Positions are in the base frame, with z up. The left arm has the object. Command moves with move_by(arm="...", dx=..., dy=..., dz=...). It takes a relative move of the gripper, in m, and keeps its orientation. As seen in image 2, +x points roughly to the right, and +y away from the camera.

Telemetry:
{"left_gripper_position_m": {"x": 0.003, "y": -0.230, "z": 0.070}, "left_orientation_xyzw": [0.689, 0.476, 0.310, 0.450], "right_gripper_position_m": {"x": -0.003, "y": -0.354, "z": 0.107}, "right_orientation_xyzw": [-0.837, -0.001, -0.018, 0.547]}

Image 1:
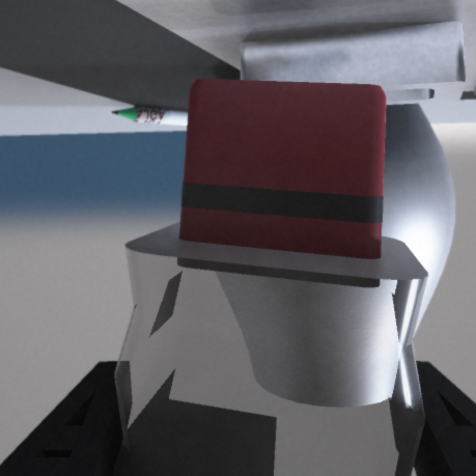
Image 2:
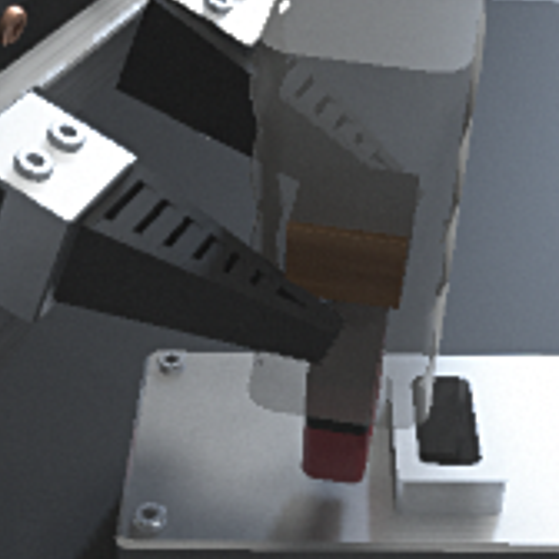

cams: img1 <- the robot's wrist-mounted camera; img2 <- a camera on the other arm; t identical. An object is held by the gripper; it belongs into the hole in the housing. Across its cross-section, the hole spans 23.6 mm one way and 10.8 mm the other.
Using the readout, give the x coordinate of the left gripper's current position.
0.003
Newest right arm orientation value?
[-0.837, -0.001, -0.018, 0.547]
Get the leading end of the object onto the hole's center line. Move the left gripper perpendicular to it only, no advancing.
move_by(arm="left", dx=0.018, dy=0.005, dz=0.000)
